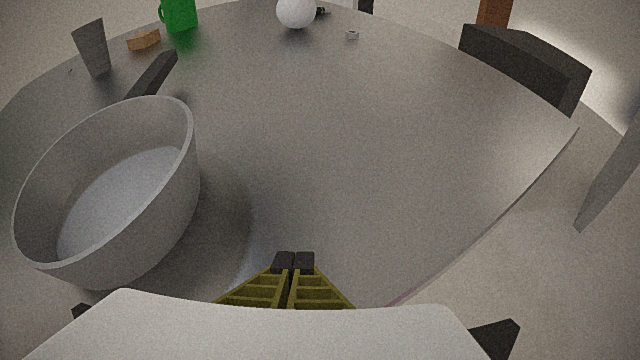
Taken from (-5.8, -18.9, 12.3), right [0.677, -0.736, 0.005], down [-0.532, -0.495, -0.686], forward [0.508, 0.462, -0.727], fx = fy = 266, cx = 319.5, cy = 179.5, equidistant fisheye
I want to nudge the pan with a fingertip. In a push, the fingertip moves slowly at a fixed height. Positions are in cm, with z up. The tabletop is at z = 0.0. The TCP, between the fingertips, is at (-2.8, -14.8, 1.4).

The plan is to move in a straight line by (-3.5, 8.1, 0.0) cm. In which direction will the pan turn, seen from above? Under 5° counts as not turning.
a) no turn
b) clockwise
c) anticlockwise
a
